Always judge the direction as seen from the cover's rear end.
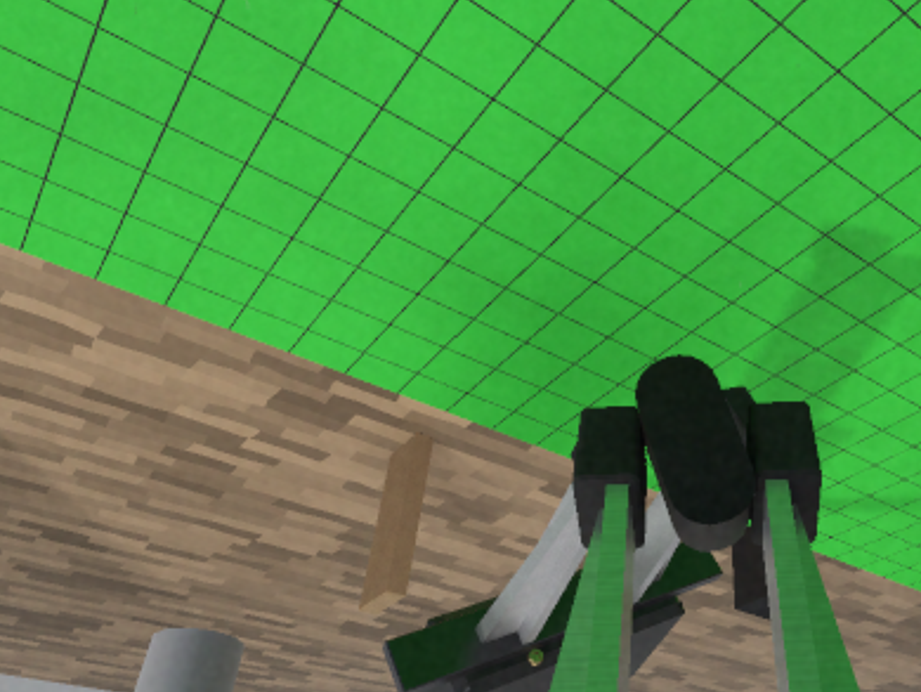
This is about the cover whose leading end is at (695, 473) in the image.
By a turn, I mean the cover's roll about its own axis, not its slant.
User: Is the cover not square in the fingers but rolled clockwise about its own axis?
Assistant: No
